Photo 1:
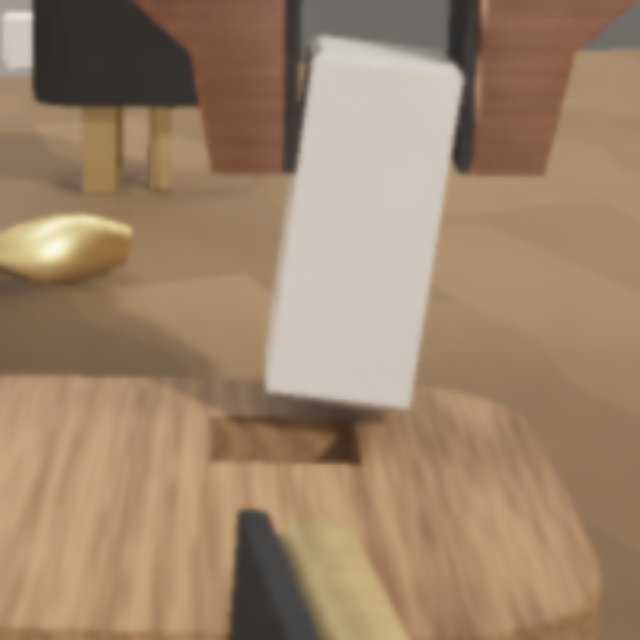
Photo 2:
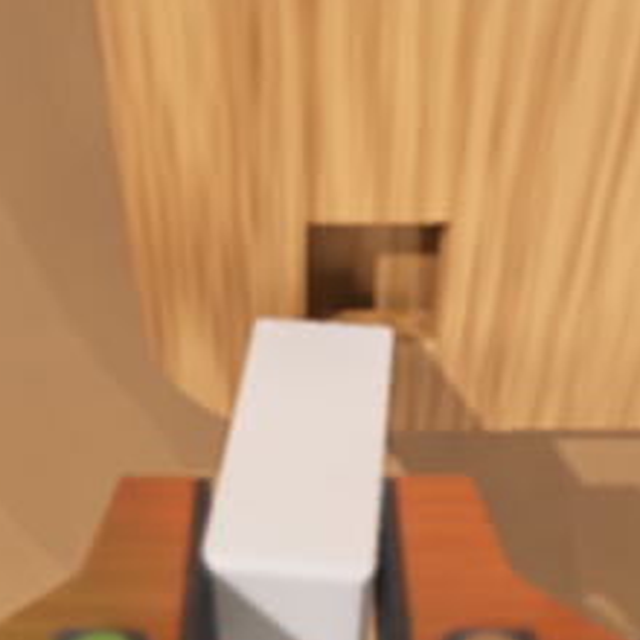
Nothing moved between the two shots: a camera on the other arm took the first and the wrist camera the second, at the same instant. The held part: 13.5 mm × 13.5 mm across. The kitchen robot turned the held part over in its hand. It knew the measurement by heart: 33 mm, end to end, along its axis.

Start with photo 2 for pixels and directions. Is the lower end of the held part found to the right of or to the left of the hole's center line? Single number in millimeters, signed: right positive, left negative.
-5.8
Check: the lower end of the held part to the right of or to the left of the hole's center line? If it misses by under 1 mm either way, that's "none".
left
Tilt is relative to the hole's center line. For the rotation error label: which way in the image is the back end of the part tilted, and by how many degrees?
Left, 6°
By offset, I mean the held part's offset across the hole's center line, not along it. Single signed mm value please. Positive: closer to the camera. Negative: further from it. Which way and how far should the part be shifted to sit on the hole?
8.7
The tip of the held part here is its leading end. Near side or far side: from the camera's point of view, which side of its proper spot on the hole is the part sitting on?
Far side
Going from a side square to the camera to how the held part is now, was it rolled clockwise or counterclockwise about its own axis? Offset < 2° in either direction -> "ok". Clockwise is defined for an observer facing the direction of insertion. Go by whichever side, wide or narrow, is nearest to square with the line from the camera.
counterclockwise
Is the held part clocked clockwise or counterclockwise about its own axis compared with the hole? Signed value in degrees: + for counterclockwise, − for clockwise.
0
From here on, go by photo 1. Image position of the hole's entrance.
(283, 439)
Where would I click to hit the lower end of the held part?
(333, 387)
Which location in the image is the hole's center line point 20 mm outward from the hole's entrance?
(288, 231)
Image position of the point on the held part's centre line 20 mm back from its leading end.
(363, 187)
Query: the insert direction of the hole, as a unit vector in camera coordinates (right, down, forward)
[0.01, 0.96, 0.29]
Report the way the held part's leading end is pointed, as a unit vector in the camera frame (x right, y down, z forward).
[-0.10, 0.95, 0.29]
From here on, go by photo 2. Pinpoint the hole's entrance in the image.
(374, 284)
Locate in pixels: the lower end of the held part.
(323, 372)
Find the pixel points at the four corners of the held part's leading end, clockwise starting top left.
(266, 322), (383, 329), (377, 419), (268, 411)
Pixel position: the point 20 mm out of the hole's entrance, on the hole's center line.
(387, 414)
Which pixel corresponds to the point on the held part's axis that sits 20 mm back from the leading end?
(303, 508)
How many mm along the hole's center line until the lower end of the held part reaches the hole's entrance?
2.4 mm
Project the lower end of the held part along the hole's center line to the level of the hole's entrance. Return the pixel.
(323, 358)
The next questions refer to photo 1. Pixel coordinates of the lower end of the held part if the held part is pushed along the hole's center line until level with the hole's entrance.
(332, 410)
